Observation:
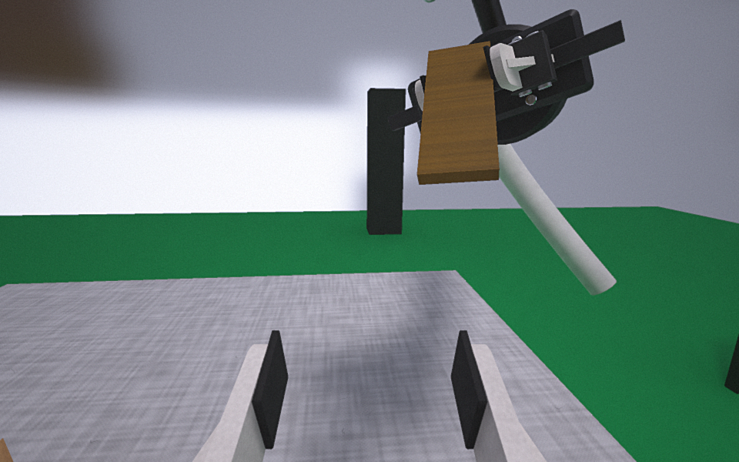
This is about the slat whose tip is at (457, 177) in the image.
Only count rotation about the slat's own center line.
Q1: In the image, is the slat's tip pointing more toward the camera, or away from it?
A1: toward

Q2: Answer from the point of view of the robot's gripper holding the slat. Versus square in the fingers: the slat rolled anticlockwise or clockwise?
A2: anticlockwise

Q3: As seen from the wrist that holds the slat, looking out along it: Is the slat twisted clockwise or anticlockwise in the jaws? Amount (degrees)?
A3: 20 degrees anticlockwise
